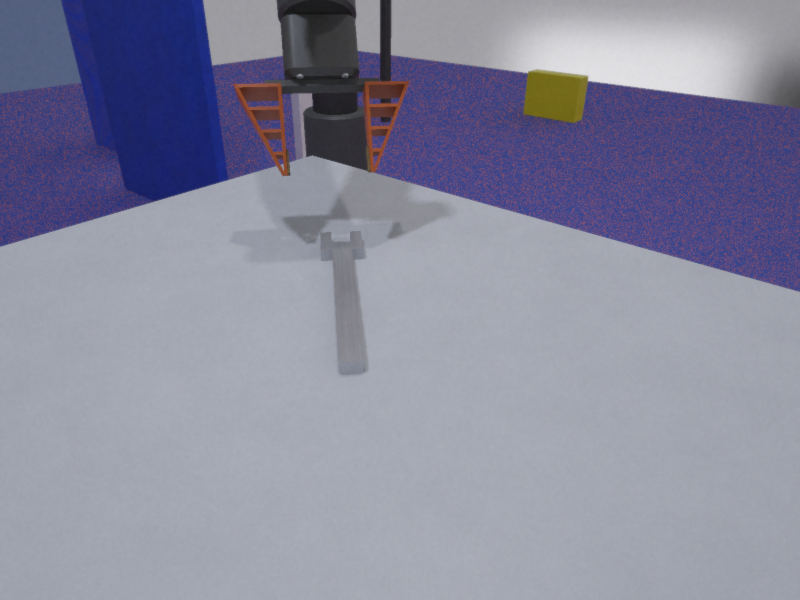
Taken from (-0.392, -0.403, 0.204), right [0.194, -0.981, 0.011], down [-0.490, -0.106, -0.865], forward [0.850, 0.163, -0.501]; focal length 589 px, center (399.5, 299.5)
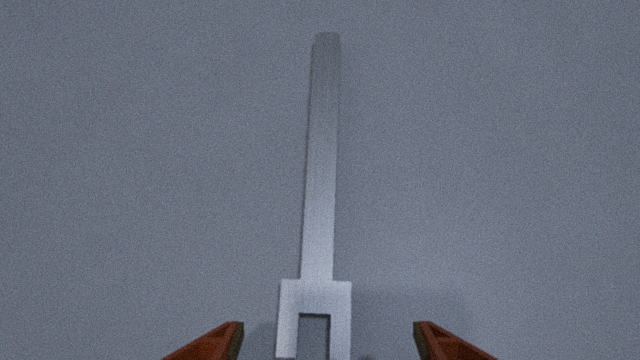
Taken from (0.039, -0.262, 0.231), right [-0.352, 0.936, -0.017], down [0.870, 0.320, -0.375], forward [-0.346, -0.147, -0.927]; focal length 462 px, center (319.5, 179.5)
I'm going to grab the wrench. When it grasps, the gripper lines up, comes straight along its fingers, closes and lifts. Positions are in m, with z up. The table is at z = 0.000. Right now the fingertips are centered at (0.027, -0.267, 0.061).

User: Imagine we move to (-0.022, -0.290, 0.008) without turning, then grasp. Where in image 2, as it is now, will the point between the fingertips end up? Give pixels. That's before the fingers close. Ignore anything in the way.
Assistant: (319, 223)

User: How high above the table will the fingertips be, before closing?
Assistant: 0.008 m

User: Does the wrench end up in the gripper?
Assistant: Yes.
